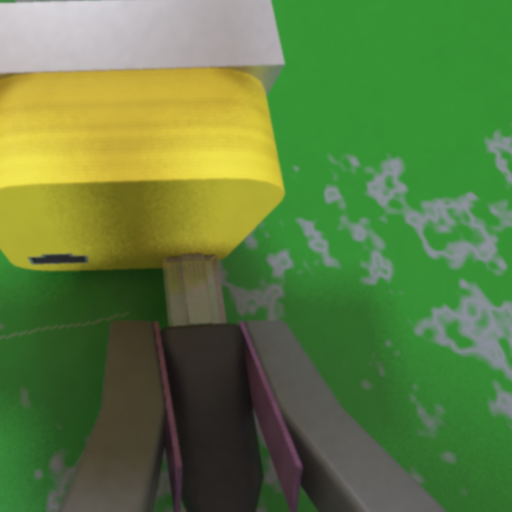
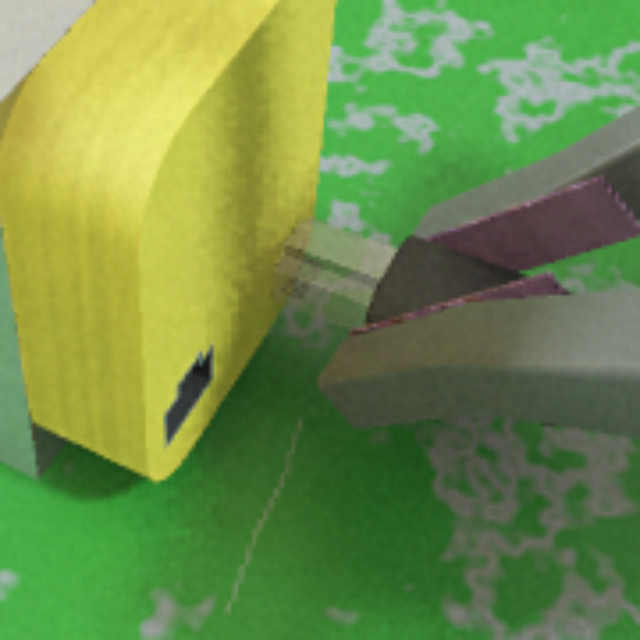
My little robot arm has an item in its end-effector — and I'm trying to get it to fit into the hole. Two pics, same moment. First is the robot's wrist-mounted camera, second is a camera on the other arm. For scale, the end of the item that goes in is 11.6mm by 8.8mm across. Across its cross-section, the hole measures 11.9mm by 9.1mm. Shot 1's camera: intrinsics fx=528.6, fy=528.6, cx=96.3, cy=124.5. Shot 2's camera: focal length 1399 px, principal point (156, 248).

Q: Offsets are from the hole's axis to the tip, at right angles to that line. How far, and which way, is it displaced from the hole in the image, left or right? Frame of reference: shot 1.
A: 29.8 mm right

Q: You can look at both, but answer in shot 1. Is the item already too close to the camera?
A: No

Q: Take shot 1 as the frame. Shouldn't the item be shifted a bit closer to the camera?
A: Yes

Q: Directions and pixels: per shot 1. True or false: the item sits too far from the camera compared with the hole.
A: True
